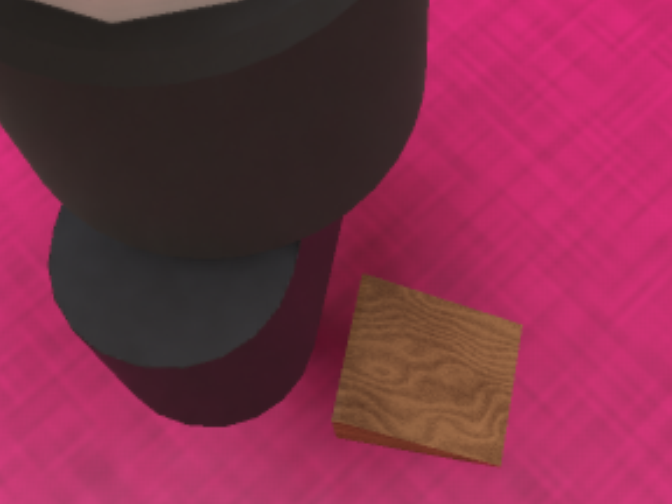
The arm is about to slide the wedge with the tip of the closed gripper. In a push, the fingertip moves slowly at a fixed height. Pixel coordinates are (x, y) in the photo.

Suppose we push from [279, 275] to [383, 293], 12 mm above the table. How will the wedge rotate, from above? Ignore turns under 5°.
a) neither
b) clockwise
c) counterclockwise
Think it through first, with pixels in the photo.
In the photo, it goes mostly right.
The center of mass is at [409, 370].
The push's line passes above the center of mass.
Pushing right, above the center of mass, turns it clockwise.
Answer: b
